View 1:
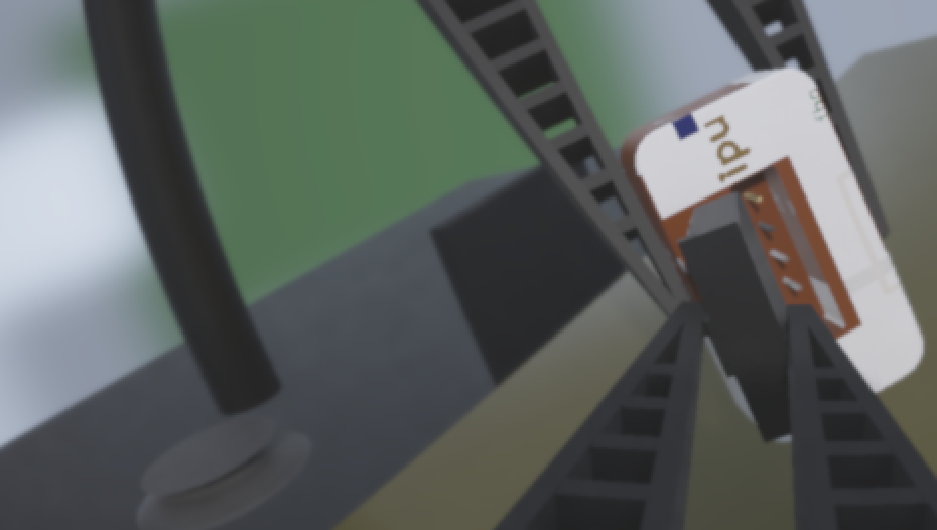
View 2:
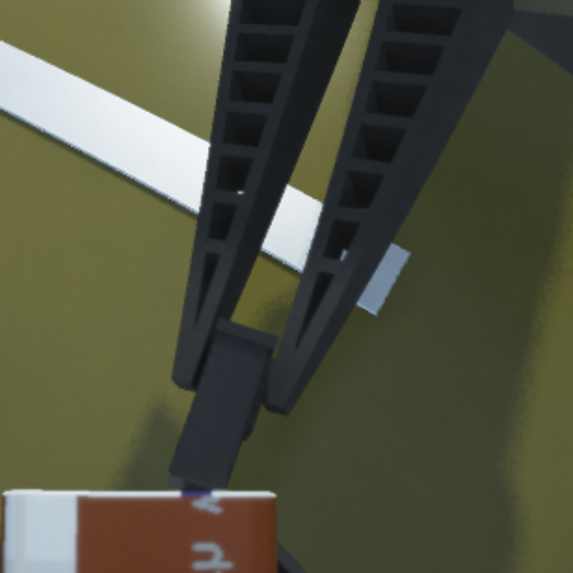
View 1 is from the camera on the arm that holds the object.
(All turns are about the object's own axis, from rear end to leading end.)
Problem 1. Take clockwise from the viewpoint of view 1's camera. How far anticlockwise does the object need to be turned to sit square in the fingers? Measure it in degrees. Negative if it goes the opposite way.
-22.7
